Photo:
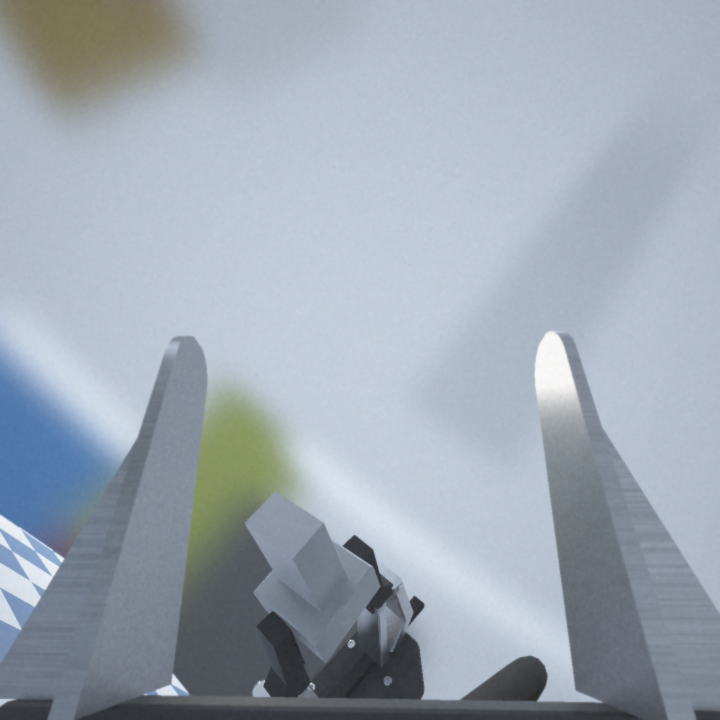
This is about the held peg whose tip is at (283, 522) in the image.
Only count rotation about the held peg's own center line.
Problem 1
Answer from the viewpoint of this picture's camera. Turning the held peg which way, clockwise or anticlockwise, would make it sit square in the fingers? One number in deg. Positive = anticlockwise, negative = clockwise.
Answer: -5.8

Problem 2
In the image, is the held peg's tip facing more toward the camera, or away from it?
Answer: Toward

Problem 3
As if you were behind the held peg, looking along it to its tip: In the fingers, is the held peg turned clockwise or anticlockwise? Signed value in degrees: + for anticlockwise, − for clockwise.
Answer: -5.8

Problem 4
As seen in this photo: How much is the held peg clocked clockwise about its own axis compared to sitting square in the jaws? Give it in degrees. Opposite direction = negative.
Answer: -5.8

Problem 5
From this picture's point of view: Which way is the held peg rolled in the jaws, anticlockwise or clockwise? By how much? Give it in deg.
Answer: Anticlockwise, 5.8°
